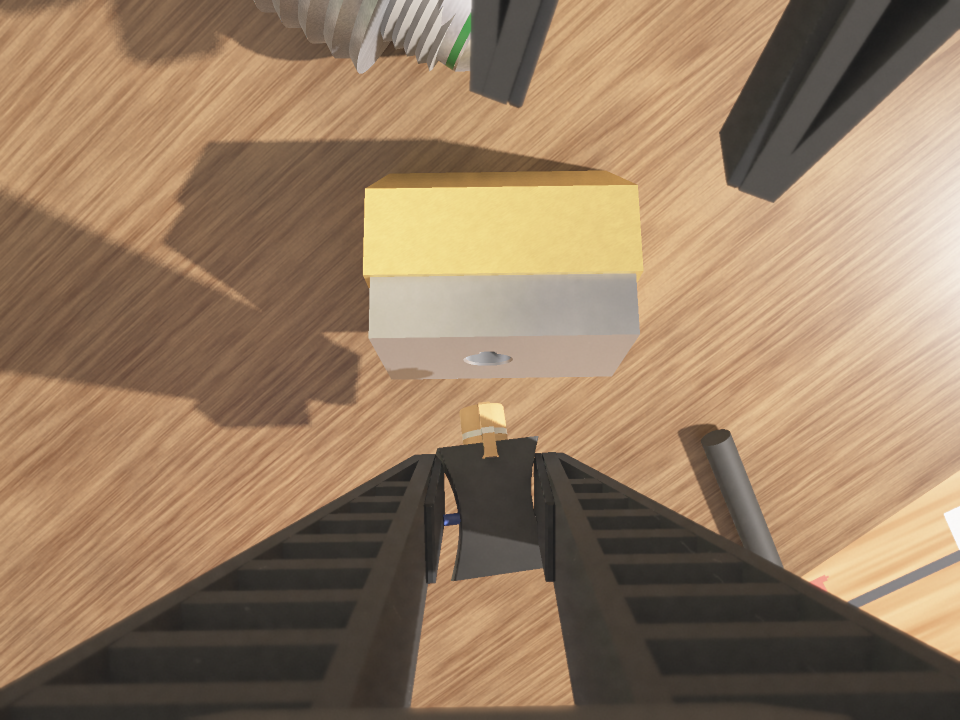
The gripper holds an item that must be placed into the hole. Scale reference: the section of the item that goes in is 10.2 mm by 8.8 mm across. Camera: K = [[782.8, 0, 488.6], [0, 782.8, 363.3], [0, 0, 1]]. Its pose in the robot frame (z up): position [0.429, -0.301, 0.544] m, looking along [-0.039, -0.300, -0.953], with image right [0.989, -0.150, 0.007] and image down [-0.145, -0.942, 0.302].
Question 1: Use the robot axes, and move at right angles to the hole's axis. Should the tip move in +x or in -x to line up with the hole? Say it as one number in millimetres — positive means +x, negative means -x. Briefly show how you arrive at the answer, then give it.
Move right ≈ 1.6 mm, along [0.99, -0.14, 0.00]
Move away from the camera ≈ -0.3 mm, along [-0.08, -0.52, -0.85]
x: 1.6 × 0.99 + -0.3 × -0.08 = 1.6 mm
Final answer: 1.6
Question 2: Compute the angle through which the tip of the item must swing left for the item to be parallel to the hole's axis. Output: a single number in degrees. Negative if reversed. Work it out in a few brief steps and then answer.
Tip at x=480, y=407
30 mm back along its center line: x=502, y=562
If it were straight, that would be at x=482, y=564
The difference has a component of 19.5 px right
At about 5.3 px/mm, that's 19.5 / 5.3 = 3.7 mm
Its rear end leans asin(3.7 / 30) = 7° that way, so its tip points left
Final answer: -7
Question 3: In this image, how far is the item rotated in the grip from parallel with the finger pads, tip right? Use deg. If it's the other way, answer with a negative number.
-7
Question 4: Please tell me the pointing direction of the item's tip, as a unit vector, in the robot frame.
[-0.01, 0.85, -0.52]
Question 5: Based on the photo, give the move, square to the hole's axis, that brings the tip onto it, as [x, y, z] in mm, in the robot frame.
[1.6, -0.1, 0.2]
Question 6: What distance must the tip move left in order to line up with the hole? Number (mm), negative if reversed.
-1.6
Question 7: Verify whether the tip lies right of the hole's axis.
No
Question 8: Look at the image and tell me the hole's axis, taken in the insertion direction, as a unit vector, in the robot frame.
[0.12, 0.84, -0.52]
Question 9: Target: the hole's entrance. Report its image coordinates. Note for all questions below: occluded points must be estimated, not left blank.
x=488, y=359
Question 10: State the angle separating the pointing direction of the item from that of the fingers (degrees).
68°
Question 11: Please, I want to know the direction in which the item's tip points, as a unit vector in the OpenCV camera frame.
[-0.14, -0.96, 0.24]
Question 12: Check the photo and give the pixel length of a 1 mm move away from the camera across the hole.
1.2
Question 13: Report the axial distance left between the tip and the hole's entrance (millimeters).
9.7 mm
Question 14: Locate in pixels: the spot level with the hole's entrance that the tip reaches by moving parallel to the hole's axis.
x=480, y=360
